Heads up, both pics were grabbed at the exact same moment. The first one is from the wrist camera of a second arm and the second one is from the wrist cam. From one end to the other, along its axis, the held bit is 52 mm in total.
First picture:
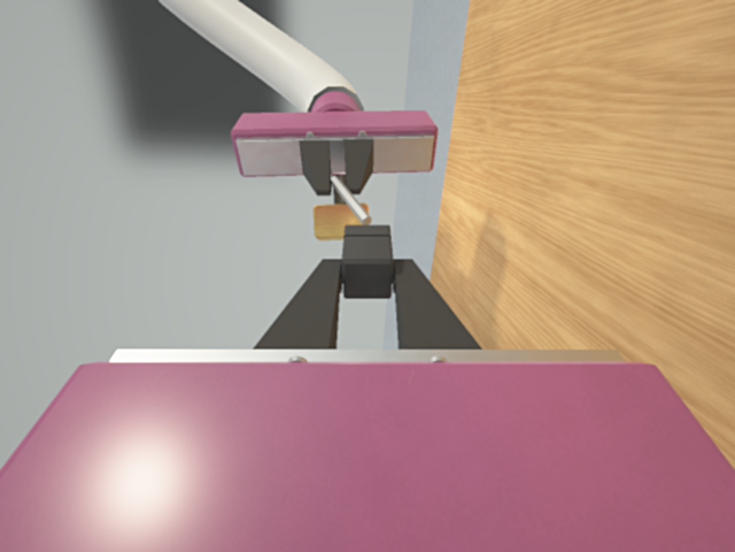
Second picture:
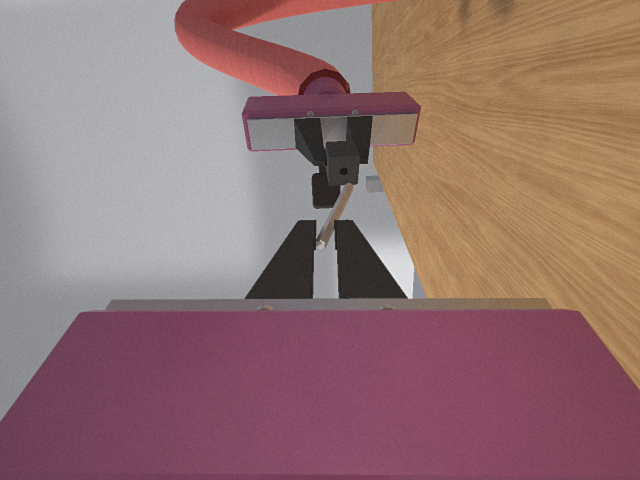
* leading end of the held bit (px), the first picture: [367, 221]
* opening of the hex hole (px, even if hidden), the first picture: [367, 244]
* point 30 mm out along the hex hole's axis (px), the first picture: [367, 209]
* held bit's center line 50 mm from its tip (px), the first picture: [335, 181]
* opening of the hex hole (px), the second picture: [343, 171]
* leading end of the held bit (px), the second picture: [349, 186]
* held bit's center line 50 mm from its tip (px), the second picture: [321, 242]
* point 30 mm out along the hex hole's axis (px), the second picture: [350, 197]
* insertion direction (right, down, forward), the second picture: [-0.07, -0.64, 0.77]
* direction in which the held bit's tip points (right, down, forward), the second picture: [0.31, -0.60, 0.74]
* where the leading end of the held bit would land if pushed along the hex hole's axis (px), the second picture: [343, 166]
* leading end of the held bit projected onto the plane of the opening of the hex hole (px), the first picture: [367, 251]

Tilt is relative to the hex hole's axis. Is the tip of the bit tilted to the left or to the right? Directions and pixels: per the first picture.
The tip is tilted to the right.

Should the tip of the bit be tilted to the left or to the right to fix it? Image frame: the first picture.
The tip should be tilted to the left.

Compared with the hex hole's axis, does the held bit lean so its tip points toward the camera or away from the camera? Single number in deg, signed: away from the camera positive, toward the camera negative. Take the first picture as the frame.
-1

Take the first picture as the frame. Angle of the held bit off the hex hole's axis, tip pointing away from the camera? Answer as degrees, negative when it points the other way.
-1

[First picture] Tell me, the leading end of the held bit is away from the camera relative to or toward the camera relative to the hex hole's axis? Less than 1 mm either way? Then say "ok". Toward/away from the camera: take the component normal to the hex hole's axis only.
away

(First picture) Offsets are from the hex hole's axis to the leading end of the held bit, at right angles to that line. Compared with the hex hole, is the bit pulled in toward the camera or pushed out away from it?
Pushed out
